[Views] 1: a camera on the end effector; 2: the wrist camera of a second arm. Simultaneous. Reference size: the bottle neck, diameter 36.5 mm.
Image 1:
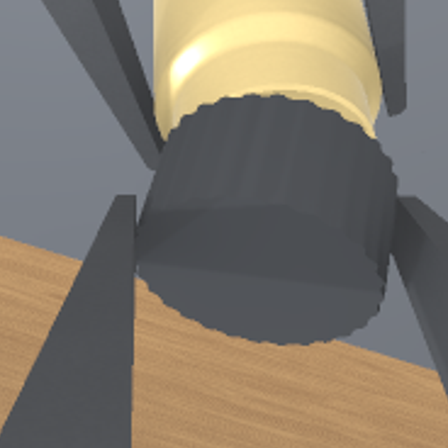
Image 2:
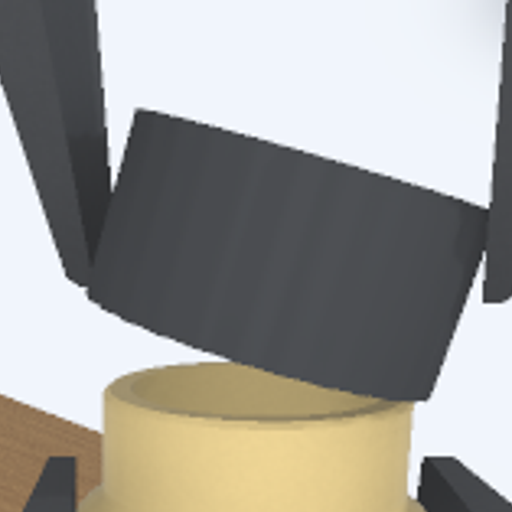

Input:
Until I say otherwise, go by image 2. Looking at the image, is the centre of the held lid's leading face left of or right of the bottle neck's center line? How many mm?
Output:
left, 0.1 mm

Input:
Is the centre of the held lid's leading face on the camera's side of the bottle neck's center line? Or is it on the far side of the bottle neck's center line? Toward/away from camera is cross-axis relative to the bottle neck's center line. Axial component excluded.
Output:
camera's side

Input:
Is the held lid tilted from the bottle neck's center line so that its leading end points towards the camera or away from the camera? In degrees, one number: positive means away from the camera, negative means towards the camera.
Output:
-2

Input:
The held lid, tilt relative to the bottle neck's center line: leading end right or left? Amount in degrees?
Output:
left, 16 degrees
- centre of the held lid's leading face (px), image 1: (277,180)
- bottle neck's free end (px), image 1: (275,165)
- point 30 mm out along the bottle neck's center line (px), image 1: (291,300)
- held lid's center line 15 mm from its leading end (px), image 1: (261,249)
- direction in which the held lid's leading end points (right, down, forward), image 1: [0.23, -0.79, 0.56]
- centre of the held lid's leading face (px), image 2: (256,342)
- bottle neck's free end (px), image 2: (256,388)
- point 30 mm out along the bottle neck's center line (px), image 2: (266,121)
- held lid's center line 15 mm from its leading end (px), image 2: (298,213)
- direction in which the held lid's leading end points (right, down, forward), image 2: [-0.27, 0.92, 0.29]
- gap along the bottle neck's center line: 5.8 mm
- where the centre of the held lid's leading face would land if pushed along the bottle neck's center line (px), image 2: (254,391)
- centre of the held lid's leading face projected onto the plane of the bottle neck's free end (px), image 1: (274,156)
